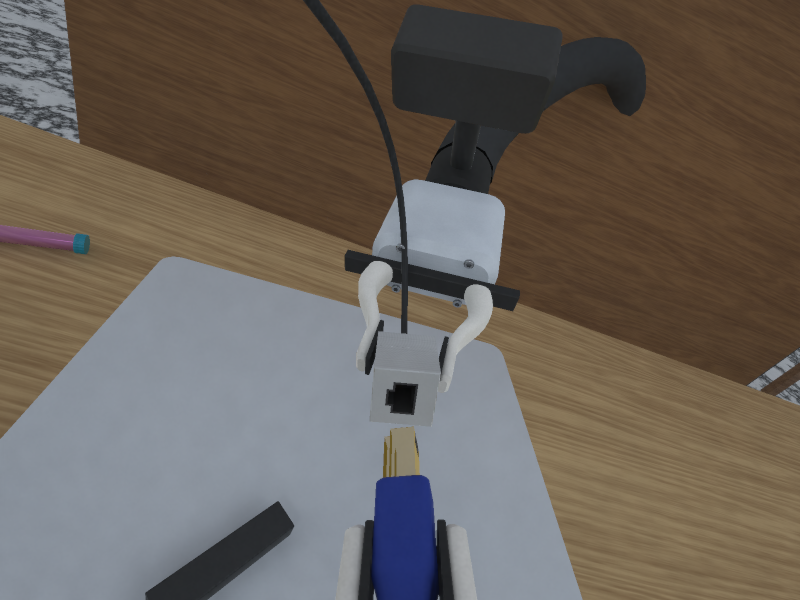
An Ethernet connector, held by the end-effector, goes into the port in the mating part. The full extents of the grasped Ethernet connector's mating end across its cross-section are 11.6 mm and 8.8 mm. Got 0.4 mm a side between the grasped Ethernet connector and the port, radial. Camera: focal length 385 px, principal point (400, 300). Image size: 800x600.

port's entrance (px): (404, 398)
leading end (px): (404, 439)
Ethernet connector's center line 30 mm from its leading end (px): (405, 557)
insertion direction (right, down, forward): [0.01, -0.40, 0.92]
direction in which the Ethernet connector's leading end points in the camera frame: [0.00, -0.58, 0.82]
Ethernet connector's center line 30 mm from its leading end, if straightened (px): (405, 542)
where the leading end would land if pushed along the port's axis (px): (404, 376)
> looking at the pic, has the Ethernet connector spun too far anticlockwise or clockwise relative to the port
anticlockwise
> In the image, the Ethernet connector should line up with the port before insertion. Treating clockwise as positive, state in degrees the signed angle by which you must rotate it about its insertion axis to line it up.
+14.1°
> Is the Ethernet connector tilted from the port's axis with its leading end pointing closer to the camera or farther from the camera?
closer
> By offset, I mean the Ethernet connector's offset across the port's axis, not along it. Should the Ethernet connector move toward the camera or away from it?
away
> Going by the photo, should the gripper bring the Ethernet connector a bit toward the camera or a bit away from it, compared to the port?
A bit away from the camera, 10 mm.
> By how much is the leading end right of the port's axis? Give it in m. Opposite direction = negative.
0.000
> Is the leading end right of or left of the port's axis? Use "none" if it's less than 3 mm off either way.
none
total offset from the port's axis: 0.010 m
